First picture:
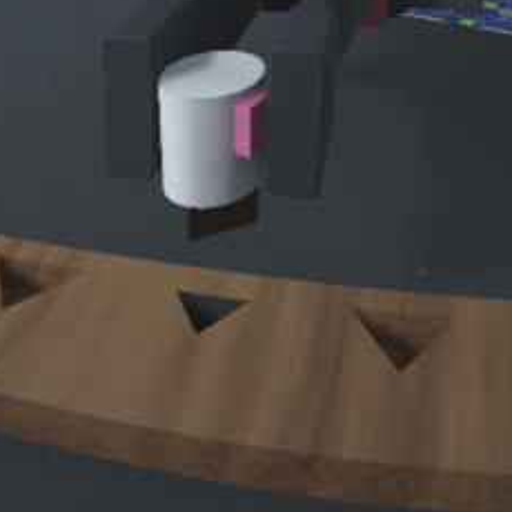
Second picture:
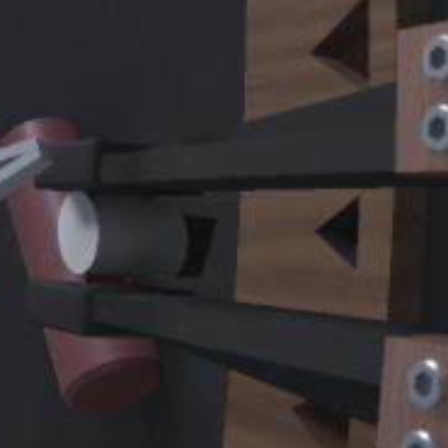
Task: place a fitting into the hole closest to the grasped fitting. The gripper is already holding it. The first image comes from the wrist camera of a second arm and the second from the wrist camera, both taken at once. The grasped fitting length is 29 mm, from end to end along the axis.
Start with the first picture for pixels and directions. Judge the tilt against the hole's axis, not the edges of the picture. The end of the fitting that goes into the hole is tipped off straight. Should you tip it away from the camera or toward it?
toward
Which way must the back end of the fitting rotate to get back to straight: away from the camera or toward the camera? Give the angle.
Away from the camera, 4°
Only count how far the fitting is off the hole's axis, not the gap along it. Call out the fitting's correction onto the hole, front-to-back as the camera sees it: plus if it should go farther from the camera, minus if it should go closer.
+14 mm
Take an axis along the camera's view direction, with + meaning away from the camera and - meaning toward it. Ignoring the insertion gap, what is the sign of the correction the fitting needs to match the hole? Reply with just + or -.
+
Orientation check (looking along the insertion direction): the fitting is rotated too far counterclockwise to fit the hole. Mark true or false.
False
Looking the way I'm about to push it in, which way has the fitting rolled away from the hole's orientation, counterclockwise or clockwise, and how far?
Clockwise, 21°.
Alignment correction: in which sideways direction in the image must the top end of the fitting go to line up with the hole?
Right
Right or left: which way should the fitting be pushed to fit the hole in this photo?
It should be pushed to the left.
